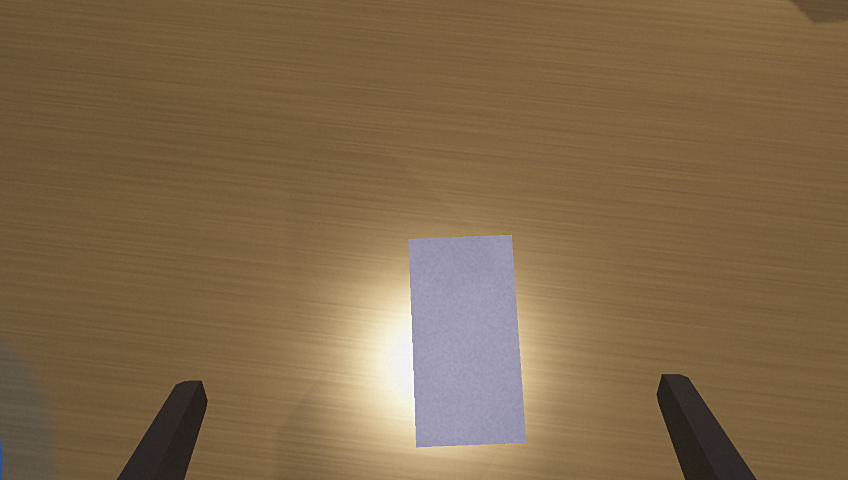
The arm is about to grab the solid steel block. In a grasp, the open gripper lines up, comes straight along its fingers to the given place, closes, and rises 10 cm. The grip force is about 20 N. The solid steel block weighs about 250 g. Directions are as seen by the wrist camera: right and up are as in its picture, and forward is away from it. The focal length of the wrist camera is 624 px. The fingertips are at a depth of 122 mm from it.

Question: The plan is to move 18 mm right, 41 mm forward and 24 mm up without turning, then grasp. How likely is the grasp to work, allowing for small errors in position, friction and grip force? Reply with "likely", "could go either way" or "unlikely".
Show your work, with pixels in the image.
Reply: Open fingertips: [328, 263] and [670, 257]
Their height above the table: 15 mm
Way in: clear.
The fingers overlap it by 19 mm from their tips.
Width at the pads: 27 mm
Once gripped, the pads press on it head-on.
Weight: about 250 g
Center of mass: [462, 339]
The pads can hold that.
Answer: likely

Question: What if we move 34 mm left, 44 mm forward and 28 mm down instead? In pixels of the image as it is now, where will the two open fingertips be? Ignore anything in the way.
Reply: [136, 456] and [469, 451]

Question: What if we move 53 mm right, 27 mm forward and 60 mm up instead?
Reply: [464, 113] and [838, 107]

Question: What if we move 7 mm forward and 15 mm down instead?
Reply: [217, 452] and [645, 446]
